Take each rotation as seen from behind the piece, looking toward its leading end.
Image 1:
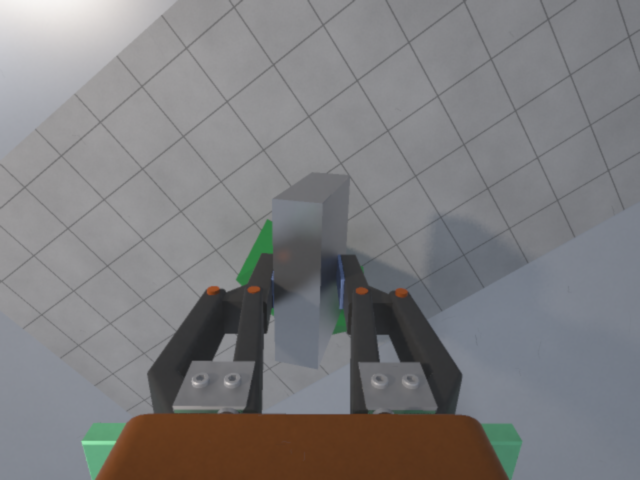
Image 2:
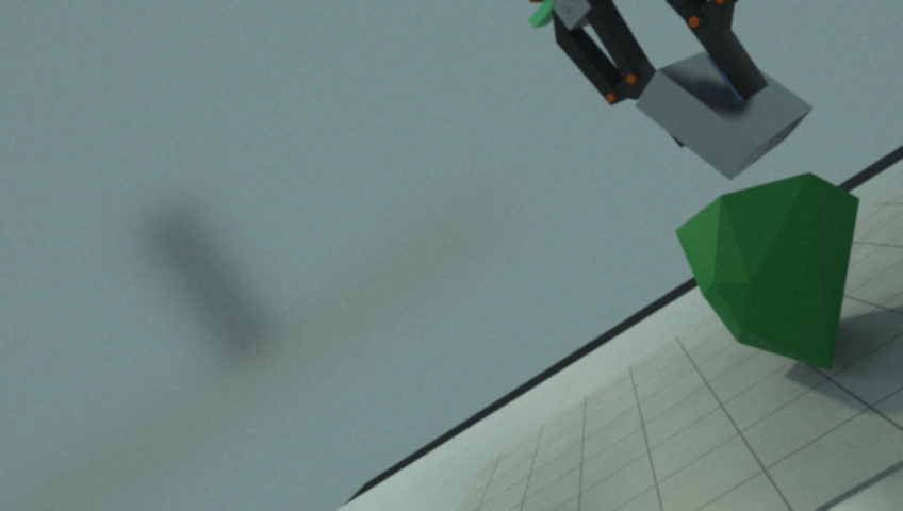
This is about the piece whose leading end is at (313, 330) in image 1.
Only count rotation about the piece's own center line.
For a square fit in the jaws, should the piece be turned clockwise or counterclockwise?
Counterclockwise
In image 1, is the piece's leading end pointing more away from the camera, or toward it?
Away
